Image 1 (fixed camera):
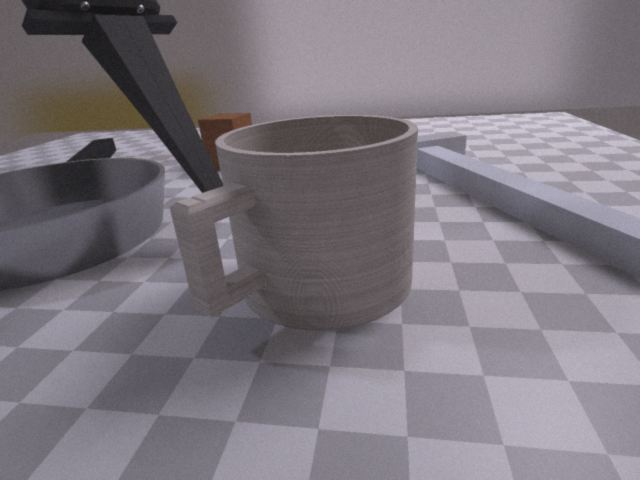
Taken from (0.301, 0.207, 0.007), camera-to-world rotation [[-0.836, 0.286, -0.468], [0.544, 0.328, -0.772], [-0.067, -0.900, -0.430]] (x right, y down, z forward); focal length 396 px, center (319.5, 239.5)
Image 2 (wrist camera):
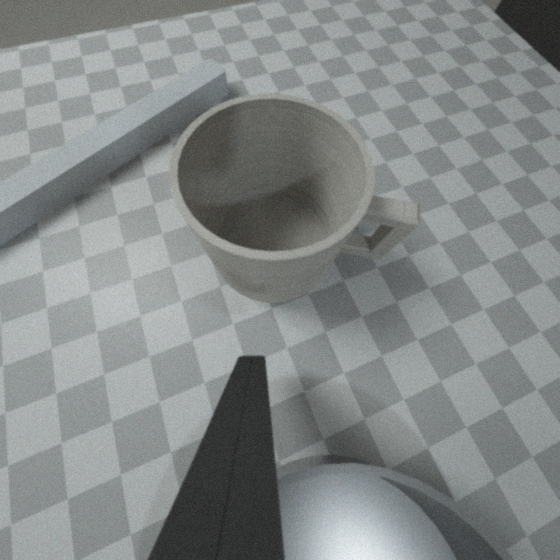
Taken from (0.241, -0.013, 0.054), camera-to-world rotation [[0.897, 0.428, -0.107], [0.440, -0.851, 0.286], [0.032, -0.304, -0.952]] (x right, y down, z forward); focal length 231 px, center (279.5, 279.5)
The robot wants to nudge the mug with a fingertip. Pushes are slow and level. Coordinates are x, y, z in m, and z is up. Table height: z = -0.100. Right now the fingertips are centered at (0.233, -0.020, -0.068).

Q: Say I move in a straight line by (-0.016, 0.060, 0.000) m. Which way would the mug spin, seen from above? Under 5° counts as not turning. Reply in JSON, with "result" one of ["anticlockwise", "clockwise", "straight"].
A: {"result": "straight"}

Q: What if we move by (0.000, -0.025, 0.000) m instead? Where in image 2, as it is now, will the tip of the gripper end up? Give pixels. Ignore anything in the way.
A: (226, 410)

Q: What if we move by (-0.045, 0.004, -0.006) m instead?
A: (183, 313)

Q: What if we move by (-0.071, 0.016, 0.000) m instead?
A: (153, 271)

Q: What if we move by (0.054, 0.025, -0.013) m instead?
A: (361, 360)
